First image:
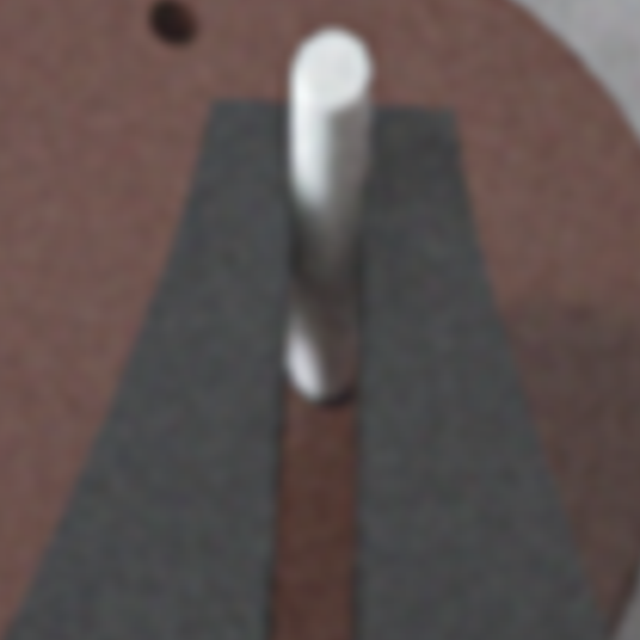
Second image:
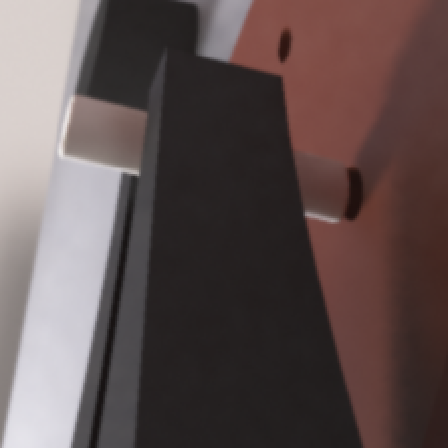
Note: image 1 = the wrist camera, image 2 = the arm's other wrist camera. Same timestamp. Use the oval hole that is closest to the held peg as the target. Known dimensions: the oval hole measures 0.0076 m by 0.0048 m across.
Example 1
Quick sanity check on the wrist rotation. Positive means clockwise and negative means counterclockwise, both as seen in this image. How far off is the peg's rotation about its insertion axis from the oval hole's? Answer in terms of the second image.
21°
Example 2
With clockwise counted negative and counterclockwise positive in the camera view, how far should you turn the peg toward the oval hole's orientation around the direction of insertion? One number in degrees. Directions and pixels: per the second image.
+21°
